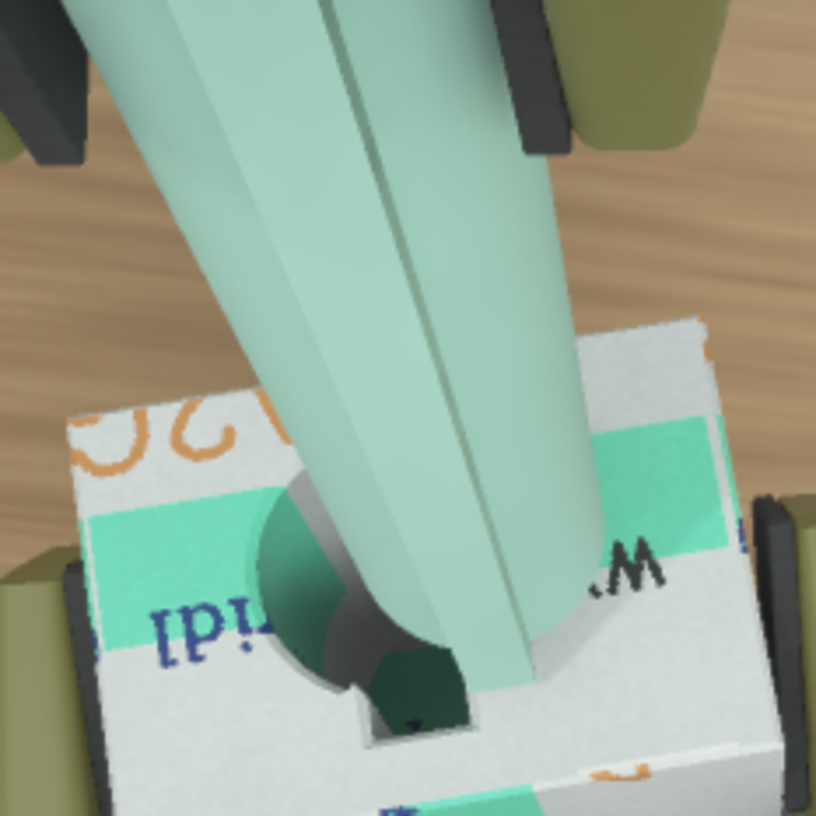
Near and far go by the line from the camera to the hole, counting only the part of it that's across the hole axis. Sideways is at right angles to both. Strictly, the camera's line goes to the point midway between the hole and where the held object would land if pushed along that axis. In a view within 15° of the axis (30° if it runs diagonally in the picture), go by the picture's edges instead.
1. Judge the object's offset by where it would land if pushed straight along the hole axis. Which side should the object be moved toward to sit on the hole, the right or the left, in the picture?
left

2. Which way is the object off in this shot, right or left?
It's off to the right.

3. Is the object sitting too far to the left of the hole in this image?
No
